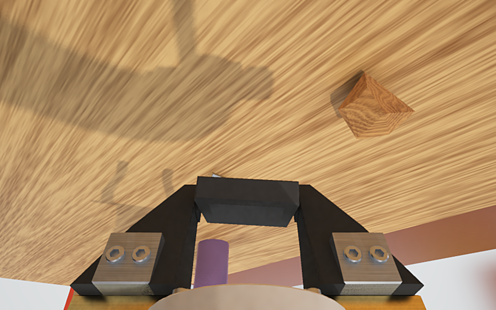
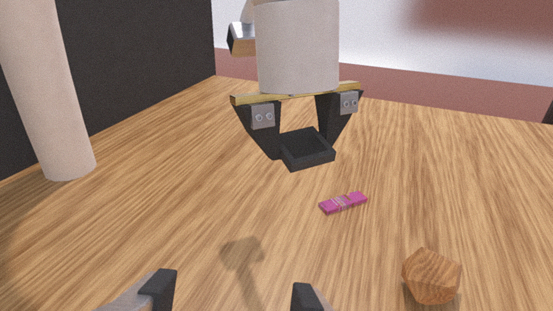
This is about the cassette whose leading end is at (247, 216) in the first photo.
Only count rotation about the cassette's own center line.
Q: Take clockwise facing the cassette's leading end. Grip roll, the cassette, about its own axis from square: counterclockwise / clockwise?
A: counterclockwise
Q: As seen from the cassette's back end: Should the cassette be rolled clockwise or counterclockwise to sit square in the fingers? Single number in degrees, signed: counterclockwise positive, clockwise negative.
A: 3
